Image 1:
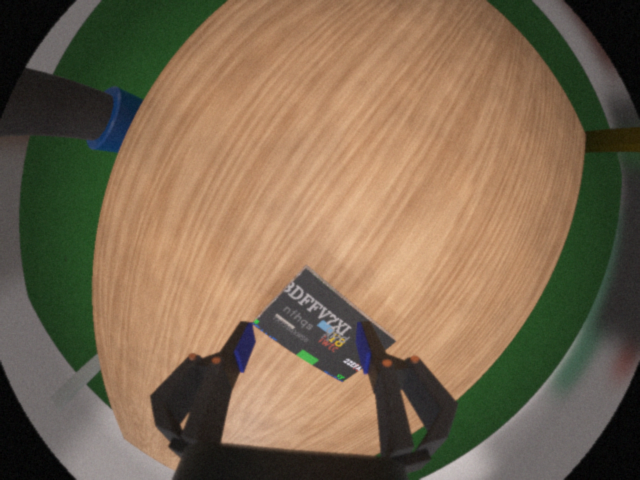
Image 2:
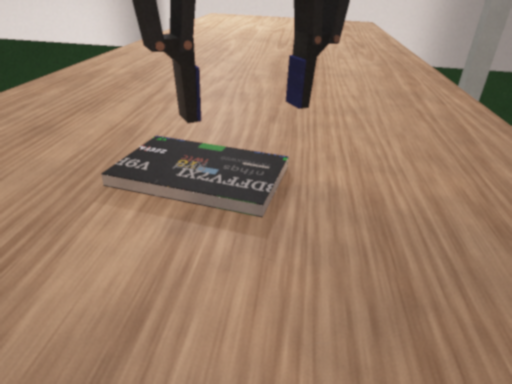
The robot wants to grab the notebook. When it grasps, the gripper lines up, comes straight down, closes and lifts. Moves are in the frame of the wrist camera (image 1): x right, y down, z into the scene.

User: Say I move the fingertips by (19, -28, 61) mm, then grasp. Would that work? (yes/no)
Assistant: no

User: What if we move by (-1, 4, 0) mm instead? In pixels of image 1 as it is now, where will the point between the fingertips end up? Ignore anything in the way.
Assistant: (303, 338)

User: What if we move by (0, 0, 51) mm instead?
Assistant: (308, 310)
